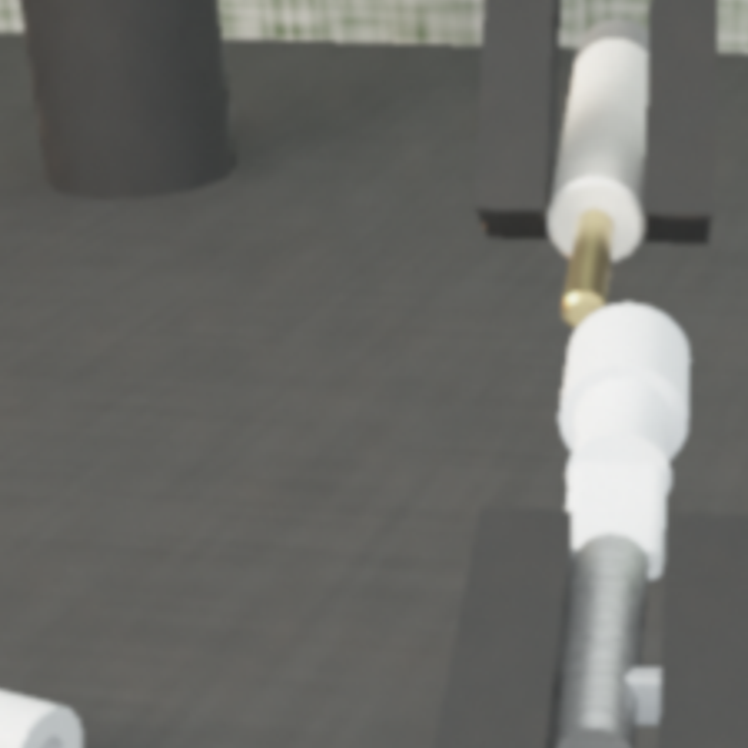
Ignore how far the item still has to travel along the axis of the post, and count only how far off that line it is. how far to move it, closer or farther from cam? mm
closer, 4 mm

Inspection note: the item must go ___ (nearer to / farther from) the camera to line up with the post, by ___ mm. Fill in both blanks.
Nearer to, 4 mm

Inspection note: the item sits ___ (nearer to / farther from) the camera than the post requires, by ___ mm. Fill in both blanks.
Farther from, 4 mm

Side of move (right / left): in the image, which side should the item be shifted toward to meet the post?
Left

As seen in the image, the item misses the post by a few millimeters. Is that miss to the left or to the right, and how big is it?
To the right, 6 mm
